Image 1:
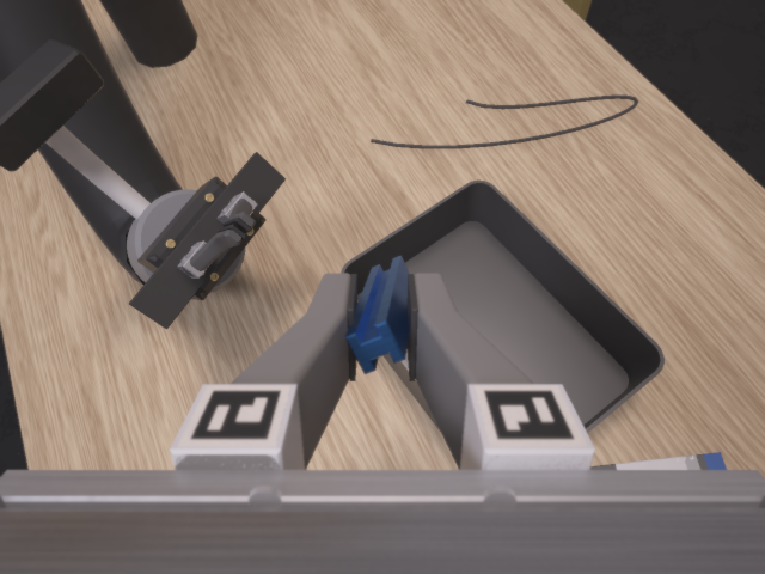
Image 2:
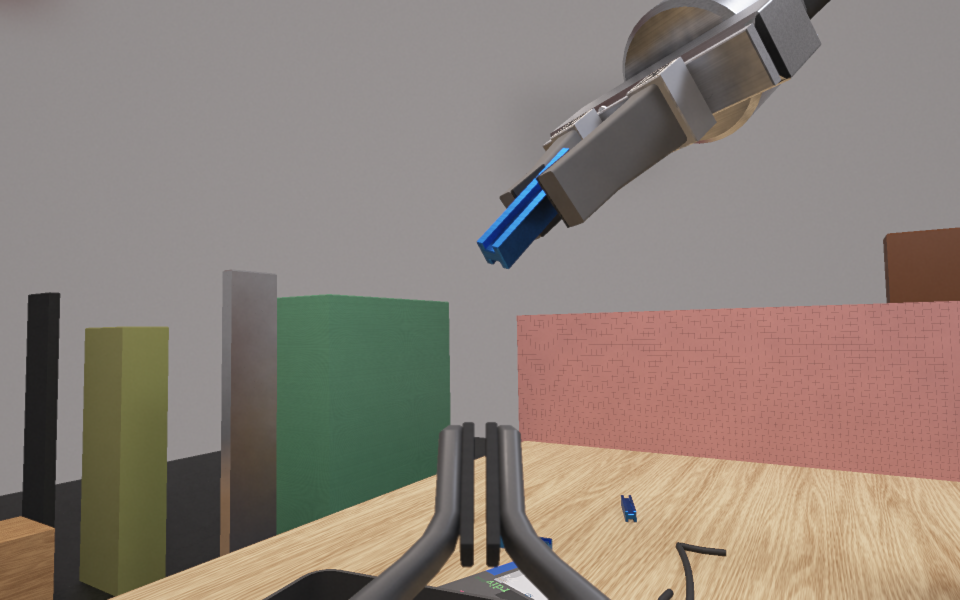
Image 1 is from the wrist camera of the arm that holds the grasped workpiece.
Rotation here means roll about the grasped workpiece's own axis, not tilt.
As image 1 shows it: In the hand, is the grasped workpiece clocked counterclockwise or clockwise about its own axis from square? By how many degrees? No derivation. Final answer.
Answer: counterclockwise, 25°
